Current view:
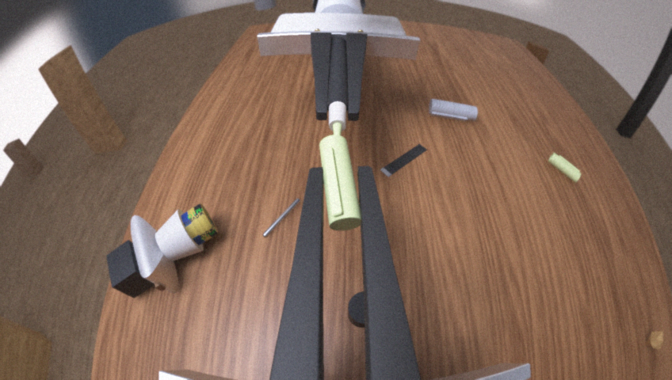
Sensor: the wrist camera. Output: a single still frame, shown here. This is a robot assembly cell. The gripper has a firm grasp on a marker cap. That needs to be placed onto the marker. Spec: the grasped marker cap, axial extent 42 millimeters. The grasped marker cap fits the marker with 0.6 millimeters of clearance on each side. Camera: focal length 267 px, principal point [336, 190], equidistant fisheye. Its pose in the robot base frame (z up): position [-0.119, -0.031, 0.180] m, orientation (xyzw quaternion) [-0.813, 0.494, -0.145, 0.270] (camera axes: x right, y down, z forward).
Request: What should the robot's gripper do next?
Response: Swing the marker cap's tail end 8.1° left and 2.2° towards the camera, pivoting on its leading end. Move the marker cap 1.9 mm right. Then slide it straight on.
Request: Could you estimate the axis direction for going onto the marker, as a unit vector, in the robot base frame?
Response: [0.89, 0.46, 0.05]
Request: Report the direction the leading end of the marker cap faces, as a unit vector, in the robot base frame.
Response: [0.81, 0.57, 0.10]
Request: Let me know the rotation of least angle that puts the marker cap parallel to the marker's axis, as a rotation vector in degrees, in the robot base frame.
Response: [-1, 2, -8]
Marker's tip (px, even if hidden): [337, 139]
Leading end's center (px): [333, 143]
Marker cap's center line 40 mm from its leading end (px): [345, 220]
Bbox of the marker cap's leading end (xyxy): [319, 134, 346, 152]
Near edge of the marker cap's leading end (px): [333, 134]
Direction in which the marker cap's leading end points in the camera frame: [-0.13, -0.86, 0.50]
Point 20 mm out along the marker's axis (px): [336, 172]
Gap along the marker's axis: 2.8 mm
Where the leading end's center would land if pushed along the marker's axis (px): [333, 139]
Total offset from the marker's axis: 1.9 mm
